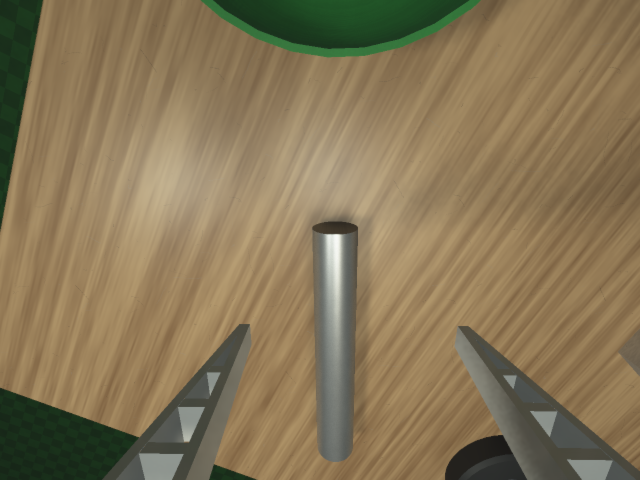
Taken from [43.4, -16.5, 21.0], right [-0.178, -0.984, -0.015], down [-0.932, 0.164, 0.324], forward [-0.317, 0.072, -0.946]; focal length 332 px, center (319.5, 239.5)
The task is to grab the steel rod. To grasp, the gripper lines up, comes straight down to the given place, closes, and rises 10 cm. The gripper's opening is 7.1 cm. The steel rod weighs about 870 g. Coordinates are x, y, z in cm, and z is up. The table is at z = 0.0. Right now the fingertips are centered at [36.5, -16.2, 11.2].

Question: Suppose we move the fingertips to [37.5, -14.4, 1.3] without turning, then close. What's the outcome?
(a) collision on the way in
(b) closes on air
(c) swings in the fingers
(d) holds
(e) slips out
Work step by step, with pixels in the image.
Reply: Open fingertips: [252, 230] and [366, 231]
Their height above the table: 1.3 cm
Way in: clear.
The fingers overlap it by 1.6 cm from their tips.
Width at the pads: 2.8 cm
Once gripped, the pads press on it head-on.
Weight: about 870 g
Center of mass: [335, 349], 8.8 cm horizontally from the middle of where it's gripped
That's more twist than the pads can resist.
Answer: c
